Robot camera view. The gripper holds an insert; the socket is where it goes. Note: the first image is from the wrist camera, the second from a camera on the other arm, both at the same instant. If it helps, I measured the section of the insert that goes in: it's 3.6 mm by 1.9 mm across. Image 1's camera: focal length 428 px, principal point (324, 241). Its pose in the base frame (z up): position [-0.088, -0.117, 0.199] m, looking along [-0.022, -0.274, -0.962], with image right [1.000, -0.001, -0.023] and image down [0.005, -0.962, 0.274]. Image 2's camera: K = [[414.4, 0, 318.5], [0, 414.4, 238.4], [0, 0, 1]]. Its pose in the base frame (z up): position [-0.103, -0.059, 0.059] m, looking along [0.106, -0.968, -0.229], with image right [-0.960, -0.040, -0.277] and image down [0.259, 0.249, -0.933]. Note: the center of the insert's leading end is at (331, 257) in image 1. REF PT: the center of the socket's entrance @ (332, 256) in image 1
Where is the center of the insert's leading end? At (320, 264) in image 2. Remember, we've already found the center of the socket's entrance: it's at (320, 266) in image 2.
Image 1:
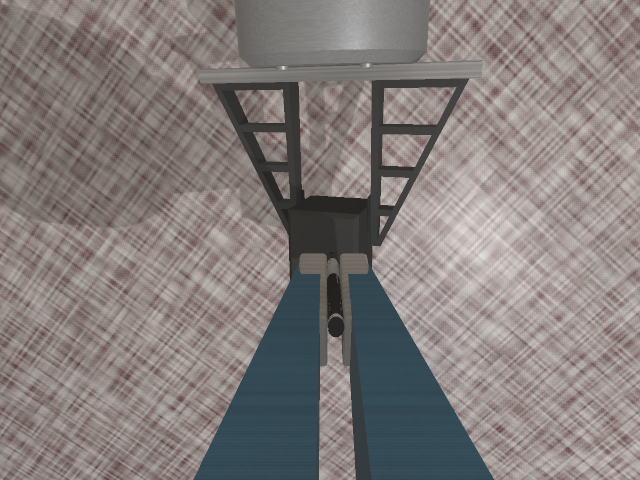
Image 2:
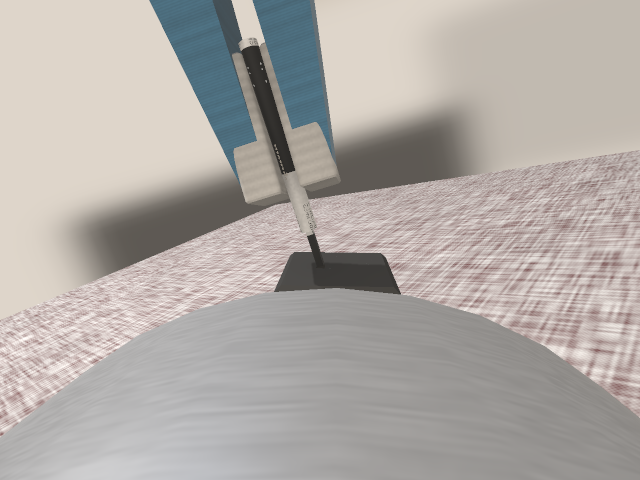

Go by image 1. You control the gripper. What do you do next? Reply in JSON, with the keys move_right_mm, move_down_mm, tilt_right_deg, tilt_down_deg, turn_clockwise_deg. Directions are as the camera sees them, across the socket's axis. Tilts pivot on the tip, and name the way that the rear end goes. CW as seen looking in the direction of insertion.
{"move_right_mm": -0.1, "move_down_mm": -0.1, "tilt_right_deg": -18, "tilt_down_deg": 1, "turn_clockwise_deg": 0}
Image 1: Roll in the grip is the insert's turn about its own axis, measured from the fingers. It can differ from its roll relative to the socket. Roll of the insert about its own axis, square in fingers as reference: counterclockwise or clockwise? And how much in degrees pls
Can't tell exactly from this view: probably between 14 deg clockwise and 16 deg counterclockwise. I'd look again from closer, or from another side.
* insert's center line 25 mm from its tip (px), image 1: (333, 278)
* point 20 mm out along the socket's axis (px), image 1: (317, 273)
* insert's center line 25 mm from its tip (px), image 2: (293, 181)
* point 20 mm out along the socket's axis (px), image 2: (321, 197)
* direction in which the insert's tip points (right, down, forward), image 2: [0.30, 0.93, 0.21]
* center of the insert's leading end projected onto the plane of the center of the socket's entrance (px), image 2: (320, 266)
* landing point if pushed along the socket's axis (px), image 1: (332, 256)
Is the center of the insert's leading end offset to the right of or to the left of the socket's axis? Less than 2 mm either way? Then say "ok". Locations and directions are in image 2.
ok
